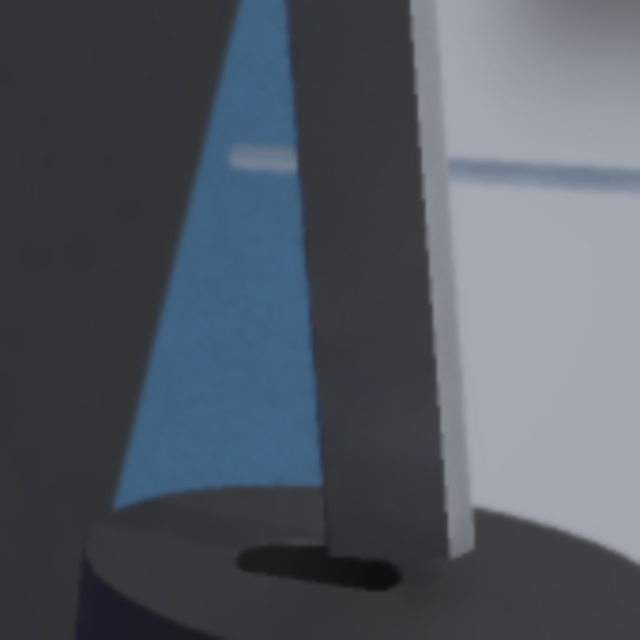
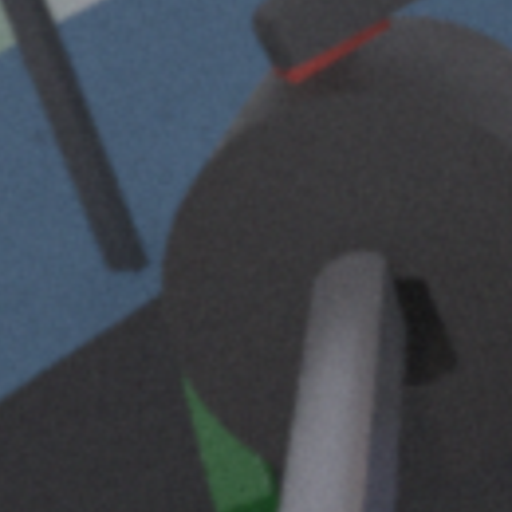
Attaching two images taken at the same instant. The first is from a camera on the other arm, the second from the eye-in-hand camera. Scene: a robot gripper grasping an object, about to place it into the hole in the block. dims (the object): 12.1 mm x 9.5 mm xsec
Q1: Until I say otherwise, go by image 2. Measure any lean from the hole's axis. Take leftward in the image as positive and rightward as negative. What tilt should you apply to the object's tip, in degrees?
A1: -6°
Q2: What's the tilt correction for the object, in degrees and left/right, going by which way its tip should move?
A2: 6° right
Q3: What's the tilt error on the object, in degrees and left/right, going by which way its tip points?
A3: 6° left
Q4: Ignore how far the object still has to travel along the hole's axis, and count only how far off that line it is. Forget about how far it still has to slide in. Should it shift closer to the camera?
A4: No
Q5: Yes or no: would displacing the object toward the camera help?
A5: No
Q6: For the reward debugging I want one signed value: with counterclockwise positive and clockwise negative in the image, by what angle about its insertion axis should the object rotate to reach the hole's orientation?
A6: 9°
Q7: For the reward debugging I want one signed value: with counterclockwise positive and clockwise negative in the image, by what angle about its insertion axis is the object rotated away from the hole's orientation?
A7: -9°
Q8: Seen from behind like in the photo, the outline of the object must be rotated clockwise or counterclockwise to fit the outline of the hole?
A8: counterclockwise
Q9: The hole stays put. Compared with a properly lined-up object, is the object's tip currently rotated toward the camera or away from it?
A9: The tip is rotated 9° toward the camera.
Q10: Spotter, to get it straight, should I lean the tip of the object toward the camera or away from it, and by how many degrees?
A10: Away from the camera, 9°
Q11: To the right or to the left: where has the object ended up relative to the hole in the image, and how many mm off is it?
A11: To the left, 5.8 mm
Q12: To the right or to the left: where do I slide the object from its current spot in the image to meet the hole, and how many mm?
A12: To the right, 5.8 mm
